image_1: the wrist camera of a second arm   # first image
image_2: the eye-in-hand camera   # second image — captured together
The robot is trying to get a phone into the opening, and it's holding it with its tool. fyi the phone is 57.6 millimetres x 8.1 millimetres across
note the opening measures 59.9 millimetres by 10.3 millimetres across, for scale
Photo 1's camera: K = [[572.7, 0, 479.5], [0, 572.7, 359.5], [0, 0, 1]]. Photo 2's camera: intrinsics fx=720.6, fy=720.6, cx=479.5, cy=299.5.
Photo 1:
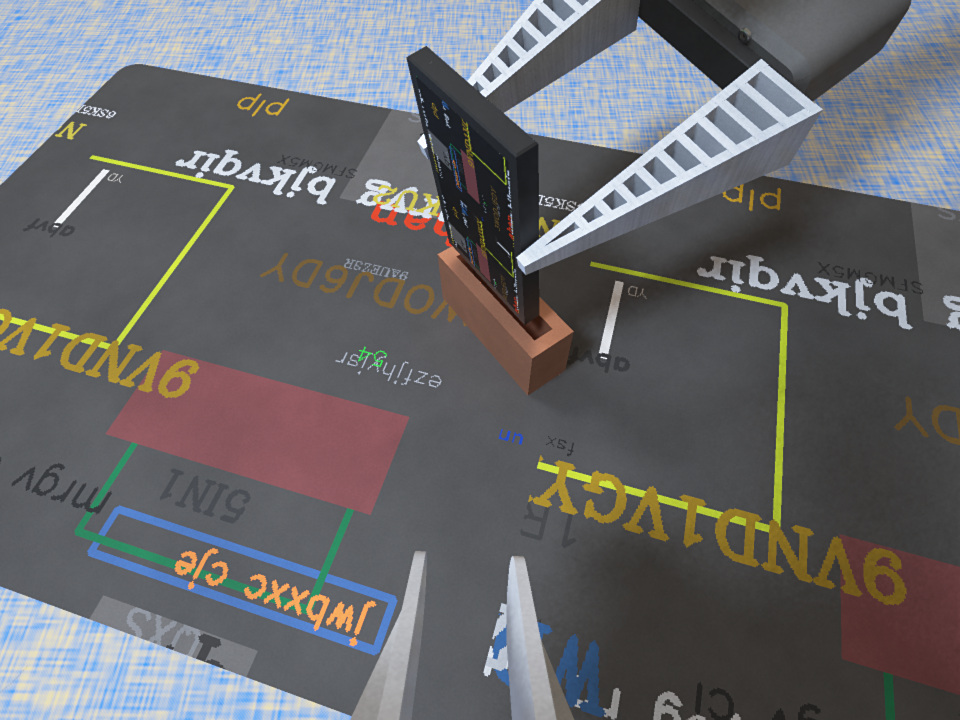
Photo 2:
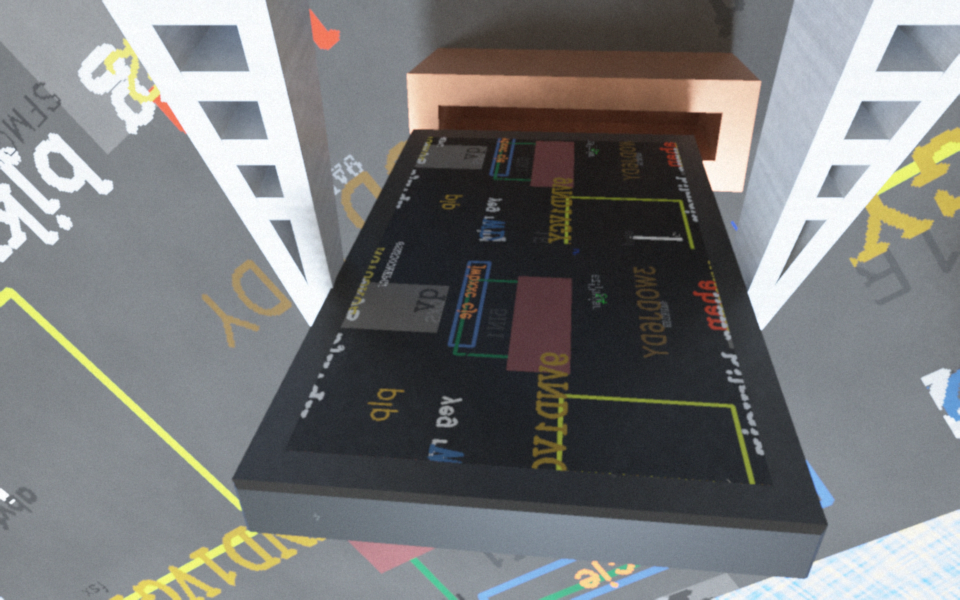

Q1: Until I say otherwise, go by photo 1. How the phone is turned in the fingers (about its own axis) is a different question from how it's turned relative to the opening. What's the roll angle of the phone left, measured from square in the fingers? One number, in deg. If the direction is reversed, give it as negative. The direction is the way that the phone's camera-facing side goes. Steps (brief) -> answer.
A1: Across its tip, its midline runs from (486, 282) to (498, 274)
Square in the fingers, that would run from (486, 281) to (498, 274)
So it's rolled about 1° right
Final answer: -1
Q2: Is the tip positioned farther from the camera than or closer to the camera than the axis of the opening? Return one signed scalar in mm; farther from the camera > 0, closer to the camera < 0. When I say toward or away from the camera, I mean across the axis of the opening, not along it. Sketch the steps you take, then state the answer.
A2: Photo 1: tip at (492, 278), opening at (502, 291)
Photo 2: tip at (550, 149), opening at (575, 132)
Let g be the gap along the axis, d the offset away from photo 1's camera, and s the offset to the right in photo 1
s ≈ -4.7 mm
In photo 1 it looks 5.8 mm out along the axis: 0.61 g + 0.79 d + 0.01 s = 5.8
In photo 2 it looks 3.6 mm out along the axis: 0.25 g - 0.56 d - 0.79 s = 3.6
Solving: g = 5.9 mm, d = 2.8 mm
Final answer: +2.8
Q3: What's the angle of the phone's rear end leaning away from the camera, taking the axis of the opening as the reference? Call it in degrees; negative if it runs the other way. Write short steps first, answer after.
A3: If it were straight, the phone would be seen about 39° from end-on
It's seen about 34° from end-on
Its rear end leans 39 - 34 = 5° closer to the camera, so its tip points farther from the camera
Final answer: -5
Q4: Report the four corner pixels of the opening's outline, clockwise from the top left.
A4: (456, 256), (473, 246), (552, 328), (534, 340)
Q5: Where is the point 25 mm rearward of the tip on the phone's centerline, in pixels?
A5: (487, 244)
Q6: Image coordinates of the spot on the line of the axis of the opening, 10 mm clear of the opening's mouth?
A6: (502, 277)
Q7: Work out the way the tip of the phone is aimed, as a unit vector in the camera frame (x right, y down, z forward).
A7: [0.09, 0.43, 0.90]
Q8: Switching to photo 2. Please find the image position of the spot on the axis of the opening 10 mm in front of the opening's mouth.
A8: (574, 145)
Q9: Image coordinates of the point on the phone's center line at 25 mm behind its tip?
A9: (545, 202)
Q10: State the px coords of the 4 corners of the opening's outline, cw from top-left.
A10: (437, 105), (722, 112), (715, 161), (439, 151)
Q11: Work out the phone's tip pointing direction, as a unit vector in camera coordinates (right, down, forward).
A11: [0.11, -0.56, 0.82]
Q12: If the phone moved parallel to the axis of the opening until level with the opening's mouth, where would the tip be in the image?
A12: (551, 141)
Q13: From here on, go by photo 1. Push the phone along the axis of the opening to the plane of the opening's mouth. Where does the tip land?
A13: (492, 286)
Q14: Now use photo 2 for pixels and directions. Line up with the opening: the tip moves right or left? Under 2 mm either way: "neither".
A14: Right
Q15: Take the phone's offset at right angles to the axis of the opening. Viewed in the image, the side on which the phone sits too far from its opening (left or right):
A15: Left
